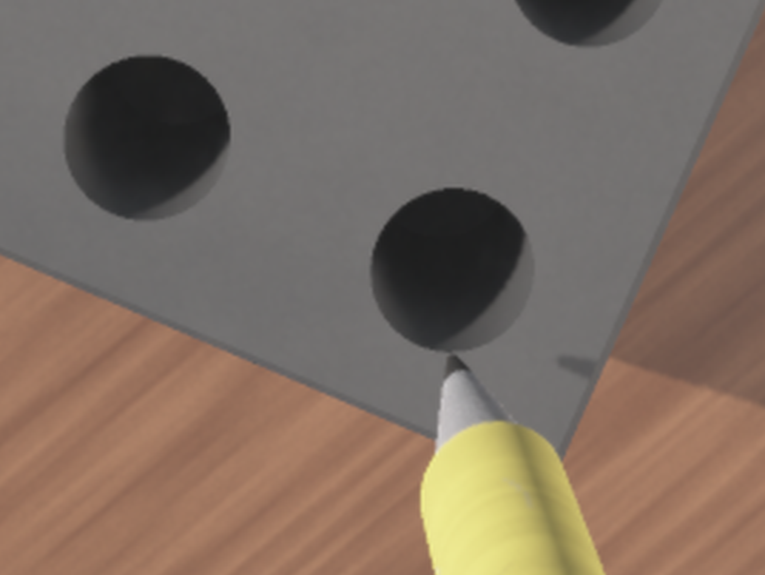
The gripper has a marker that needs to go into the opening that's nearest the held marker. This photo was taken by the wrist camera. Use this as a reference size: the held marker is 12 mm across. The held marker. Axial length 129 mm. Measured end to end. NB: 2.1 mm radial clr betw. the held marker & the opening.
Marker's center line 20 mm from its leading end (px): [480, 450]
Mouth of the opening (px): [452, 270]
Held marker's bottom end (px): [452, 360]
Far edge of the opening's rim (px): [460, 351]
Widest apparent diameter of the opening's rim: 166 px
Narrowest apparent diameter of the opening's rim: 161 px
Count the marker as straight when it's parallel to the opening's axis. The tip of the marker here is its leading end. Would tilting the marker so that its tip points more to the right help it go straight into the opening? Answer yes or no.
yes
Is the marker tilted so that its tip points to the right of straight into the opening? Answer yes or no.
no
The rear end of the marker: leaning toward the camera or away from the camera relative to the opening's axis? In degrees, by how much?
Away, 1°
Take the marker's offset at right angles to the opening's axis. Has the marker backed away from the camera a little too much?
Yes
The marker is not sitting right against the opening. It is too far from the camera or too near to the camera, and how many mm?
Too far from the camera, by 5.6 mm.
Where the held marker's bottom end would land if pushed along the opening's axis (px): [449, 327]
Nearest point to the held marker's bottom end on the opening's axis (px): [455, 300]
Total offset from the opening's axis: 5.7 mm
